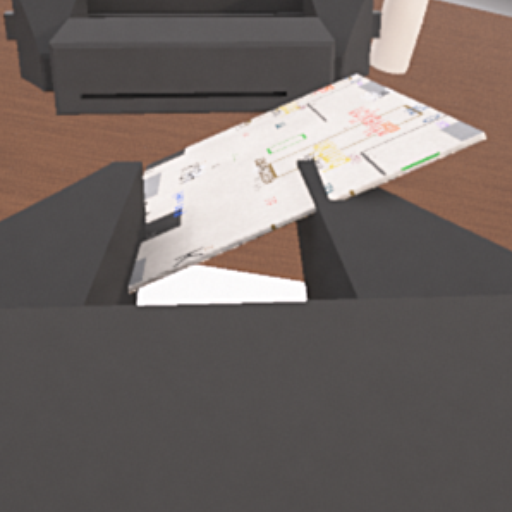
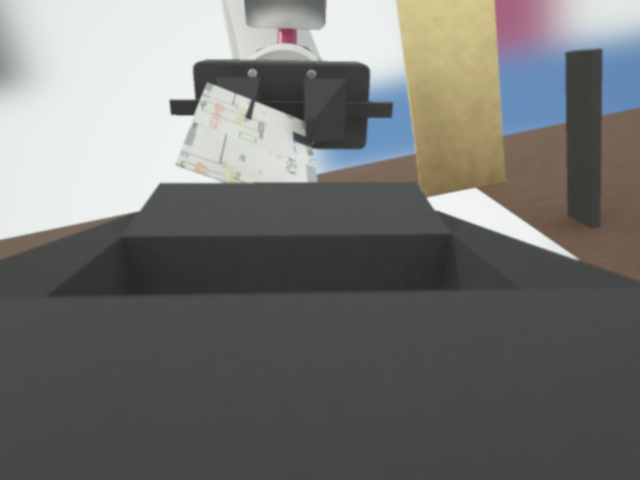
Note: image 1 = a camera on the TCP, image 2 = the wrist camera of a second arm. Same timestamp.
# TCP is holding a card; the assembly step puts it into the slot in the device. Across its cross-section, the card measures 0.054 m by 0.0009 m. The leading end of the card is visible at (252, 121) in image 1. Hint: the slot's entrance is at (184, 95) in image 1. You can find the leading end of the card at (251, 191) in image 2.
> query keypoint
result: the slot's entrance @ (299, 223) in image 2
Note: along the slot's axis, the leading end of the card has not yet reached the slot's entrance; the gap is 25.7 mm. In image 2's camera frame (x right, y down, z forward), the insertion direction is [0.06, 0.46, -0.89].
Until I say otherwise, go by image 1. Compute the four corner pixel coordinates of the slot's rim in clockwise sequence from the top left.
(83, 93), (284, 91), (283, 96), (83, 99)
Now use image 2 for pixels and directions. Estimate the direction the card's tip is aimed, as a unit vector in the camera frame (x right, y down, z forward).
[0.07, 0.59, -0.80]
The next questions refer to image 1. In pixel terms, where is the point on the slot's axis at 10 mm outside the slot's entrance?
(183, 106)
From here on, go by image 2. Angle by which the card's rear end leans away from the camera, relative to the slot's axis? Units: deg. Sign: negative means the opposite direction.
-9
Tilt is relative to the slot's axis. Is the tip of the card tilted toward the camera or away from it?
away
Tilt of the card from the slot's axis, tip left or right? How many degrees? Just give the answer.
Right, 2 deg
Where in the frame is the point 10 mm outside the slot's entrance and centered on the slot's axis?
(299, 210)
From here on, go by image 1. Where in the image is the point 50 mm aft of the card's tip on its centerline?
(272, 163)
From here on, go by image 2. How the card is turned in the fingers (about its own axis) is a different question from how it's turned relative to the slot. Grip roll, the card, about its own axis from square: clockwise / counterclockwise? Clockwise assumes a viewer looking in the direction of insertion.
Counterclockwise
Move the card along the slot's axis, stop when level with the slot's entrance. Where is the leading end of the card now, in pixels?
(245, 221)
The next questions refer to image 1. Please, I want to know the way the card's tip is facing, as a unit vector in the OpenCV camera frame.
[-0.11, -0.25, 0.96]
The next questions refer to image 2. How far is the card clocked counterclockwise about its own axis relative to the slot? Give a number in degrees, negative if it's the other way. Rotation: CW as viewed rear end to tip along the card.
23
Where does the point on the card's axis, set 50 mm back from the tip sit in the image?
(257, 133)
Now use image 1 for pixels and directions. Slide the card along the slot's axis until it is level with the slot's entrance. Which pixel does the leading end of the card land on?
(246, 92)
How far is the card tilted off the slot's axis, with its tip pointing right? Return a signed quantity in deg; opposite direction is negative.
-1
